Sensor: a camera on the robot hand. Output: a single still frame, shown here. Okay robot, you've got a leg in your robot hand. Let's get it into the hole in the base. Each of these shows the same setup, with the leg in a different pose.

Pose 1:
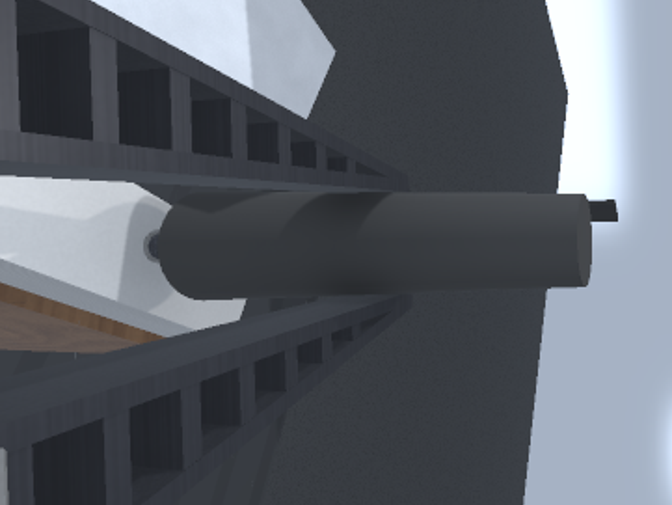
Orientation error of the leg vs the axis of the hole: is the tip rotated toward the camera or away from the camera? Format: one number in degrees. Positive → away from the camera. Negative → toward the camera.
0.0
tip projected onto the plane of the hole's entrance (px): [159, 246]
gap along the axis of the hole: 0.1 mm

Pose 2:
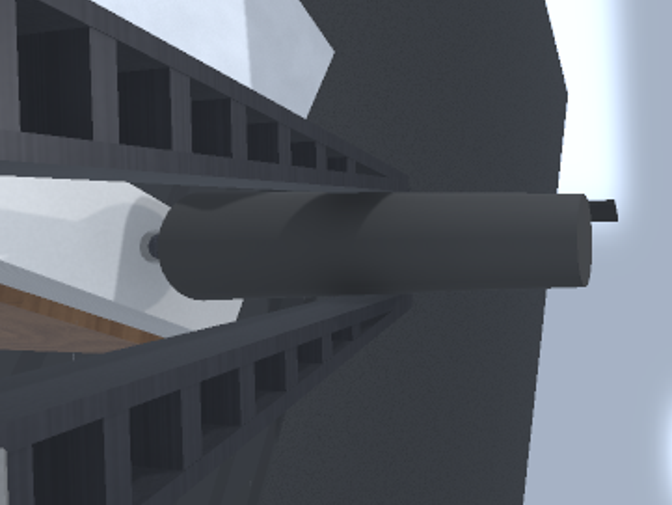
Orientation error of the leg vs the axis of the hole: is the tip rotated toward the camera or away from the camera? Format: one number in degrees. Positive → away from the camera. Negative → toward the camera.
0.0
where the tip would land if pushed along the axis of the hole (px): [154, 246]
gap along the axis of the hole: 1.4 mm

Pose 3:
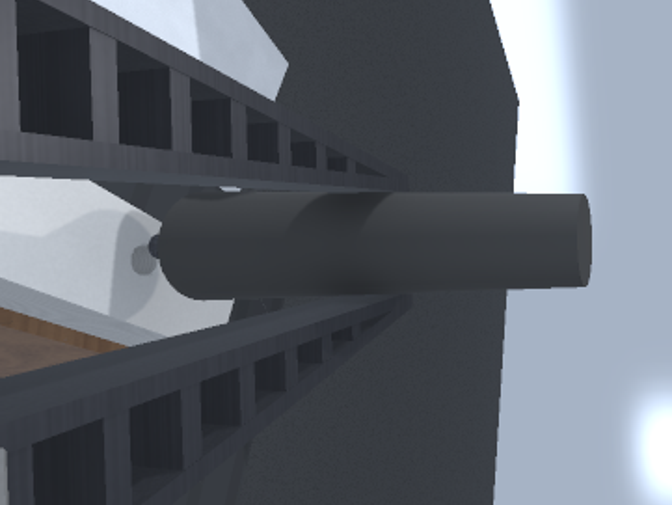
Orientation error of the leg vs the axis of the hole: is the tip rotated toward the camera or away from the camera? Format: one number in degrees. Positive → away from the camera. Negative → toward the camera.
4.7
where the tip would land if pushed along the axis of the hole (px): [144, 247]
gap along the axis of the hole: 3.9 mm

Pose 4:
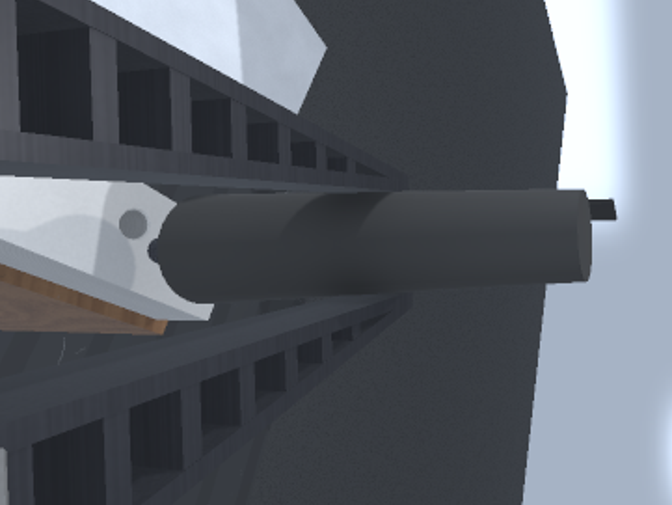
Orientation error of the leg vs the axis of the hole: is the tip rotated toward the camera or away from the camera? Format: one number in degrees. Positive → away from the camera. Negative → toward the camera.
-0.2
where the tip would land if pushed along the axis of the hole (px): [123, 251]
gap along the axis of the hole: 10.0 mm

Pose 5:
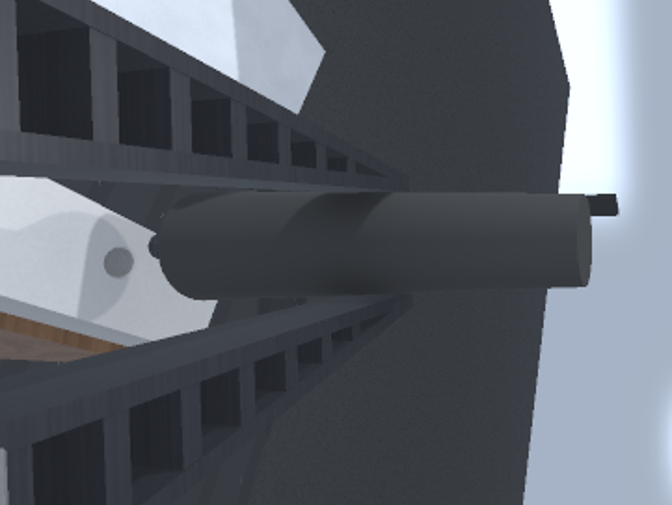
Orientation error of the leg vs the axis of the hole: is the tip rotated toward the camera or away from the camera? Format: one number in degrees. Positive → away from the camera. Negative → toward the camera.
-0.3
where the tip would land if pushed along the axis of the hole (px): [120, 246]
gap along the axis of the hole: 11.1 mm

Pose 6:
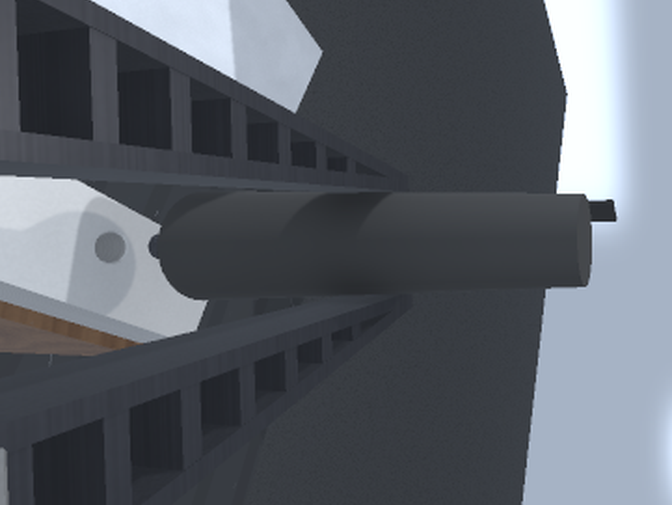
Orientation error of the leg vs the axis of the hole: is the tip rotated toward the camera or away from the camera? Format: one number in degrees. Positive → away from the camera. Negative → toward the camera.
0.0
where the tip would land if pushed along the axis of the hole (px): [123, 246]
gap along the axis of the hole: 10.1 mm

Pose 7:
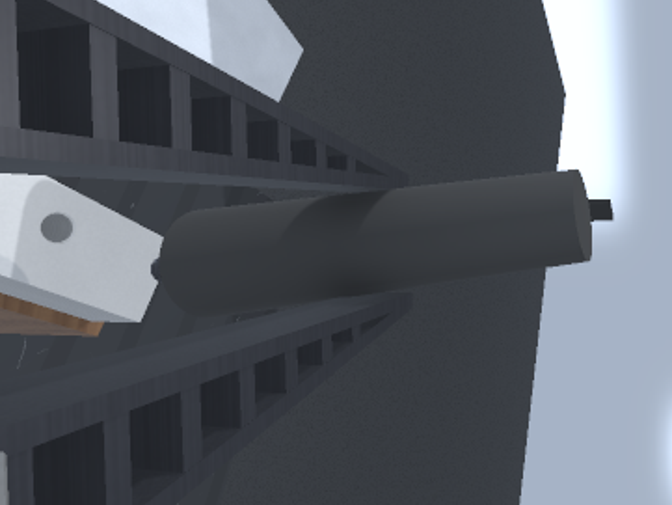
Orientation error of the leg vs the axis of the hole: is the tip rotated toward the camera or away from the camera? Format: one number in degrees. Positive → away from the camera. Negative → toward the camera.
0.5
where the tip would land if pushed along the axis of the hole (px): [58, 269]
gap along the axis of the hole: 30.0 mm

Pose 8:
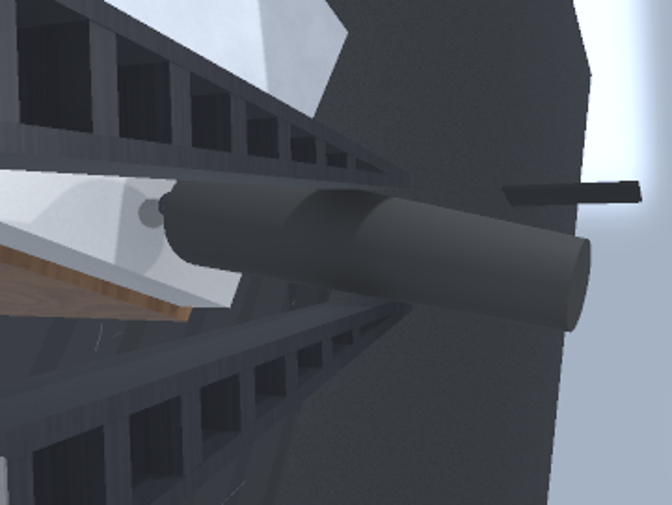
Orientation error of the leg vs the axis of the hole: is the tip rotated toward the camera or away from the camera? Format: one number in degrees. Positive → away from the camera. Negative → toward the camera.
0.0
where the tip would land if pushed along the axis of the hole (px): [145, 205]
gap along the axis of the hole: 7.0 mm
